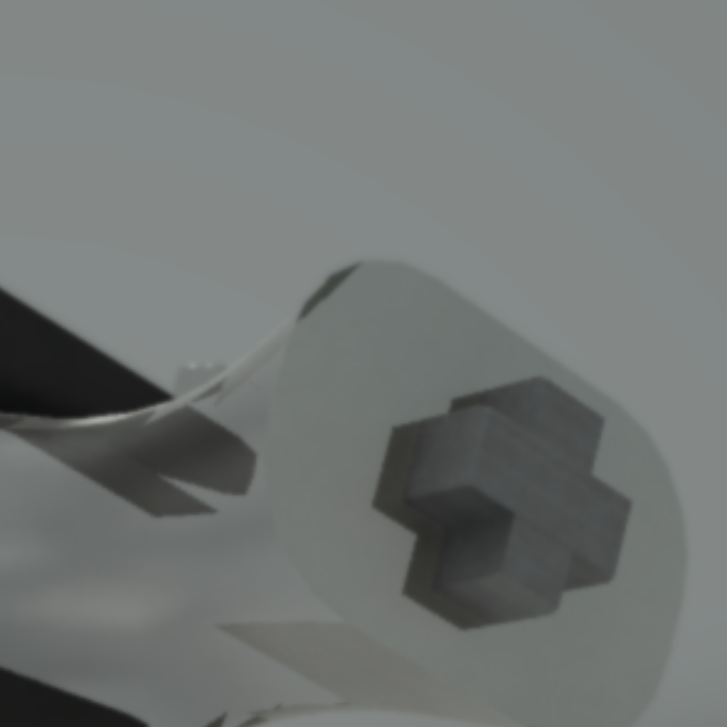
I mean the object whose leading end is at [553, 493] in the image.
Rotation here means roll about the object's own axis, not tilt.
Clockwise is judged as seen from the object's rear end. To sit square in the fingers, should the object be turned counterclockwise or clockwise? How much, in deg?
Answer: Counterclockwise, 9 degrees

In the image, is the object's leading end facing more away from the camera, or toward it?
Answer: Toward

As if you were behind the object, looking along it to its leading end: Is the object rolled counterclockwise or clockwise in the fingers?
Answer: Clockwise

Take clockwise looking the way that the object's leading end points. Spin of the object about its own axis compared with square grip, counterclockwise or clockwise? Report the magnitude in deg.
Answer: Clockwise, 9 degrees

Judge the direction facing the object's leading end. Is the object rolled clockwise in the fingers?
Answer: No
